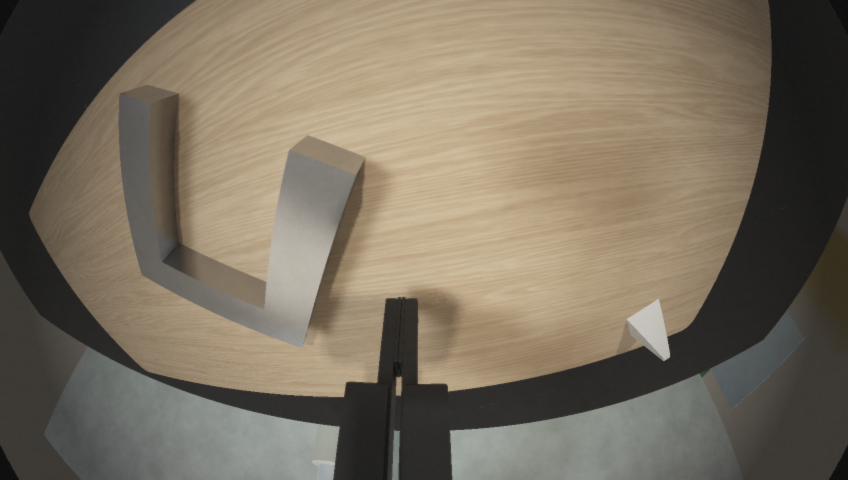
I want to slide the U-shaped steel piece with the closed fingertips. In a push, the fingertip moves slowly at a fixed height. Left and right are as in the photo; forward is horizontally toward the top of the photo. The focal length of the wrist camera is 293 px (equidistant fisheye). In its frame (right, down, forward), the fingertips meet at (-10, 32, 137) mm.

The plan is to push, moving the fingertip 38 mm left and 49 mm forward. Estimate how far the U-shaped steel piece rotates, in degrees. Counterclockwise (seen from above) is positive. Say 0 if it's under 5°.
14

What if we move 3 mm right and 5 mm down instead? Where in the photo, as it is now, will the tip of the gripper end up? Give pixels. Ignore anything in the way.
(409, 299)
